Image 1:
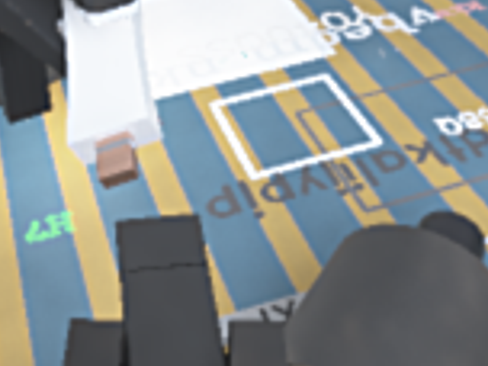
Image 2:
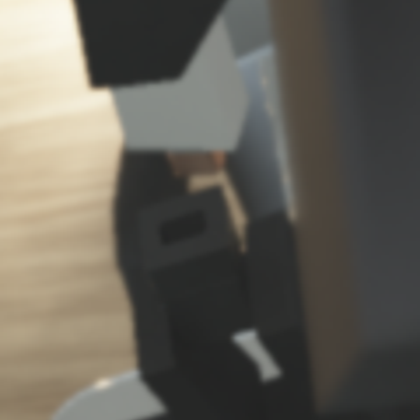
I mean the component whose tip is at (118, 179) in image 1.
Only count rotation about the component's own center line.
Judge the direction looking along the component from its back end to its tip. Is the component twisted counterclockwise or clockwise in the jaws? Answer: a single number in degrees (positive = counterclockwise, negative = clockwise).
-22
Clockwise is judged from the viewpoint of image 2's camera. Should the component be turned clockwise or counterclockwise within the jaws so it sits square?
counterclockwise
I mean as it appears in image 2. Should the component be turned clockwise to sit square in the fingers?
no
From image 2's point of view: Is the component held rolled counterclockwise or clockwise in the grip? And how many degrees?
22° clockwise
